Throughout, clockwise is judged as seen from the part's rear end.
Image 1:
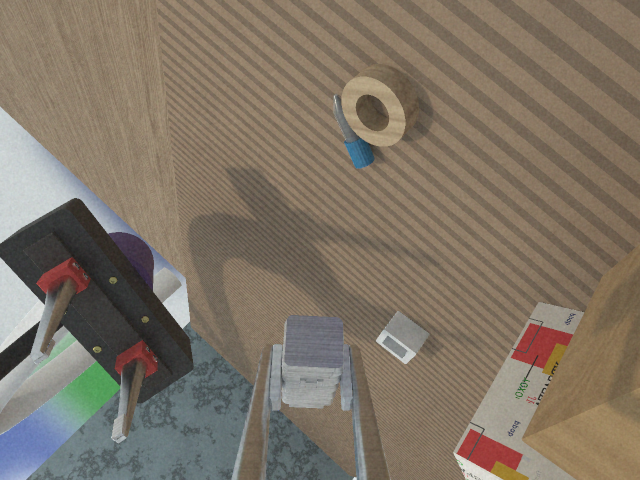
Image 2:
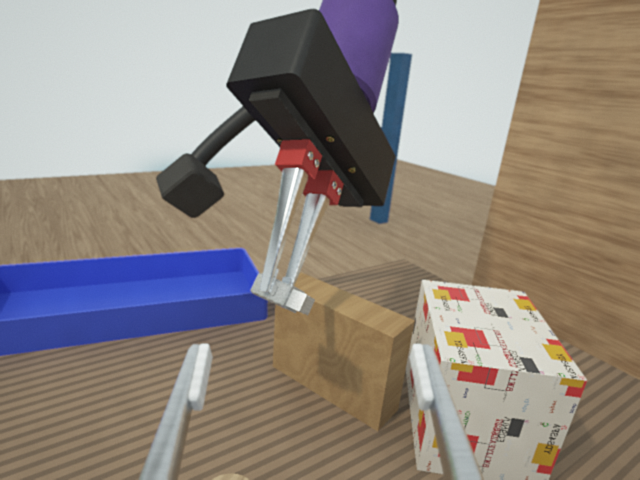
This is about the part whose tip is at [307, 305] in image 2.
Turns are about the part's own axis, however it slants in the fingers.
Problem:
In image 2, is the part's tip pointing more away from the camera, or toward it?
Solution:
toward
